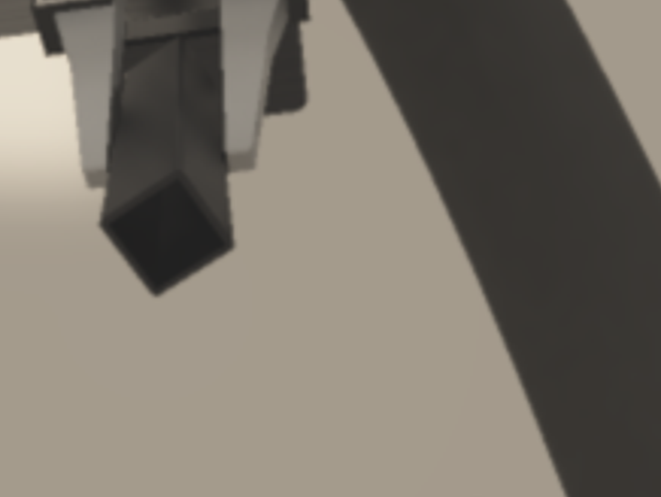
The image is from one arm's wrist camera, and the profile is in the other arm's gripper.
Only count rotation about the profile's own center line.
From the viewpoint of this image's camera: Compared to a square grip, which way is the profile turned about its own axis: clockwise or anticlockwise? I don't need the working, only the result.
Anticlockwise
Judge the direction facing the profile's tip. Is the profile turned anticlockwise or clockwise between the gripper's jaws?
Anticlockwise
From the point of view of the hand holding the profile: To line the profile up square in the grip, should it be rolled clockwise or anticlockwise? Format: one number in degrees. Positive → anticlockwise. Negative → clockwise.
26
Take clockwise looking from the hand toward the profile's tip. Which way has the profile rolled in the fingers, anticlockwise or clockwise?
Clockwise
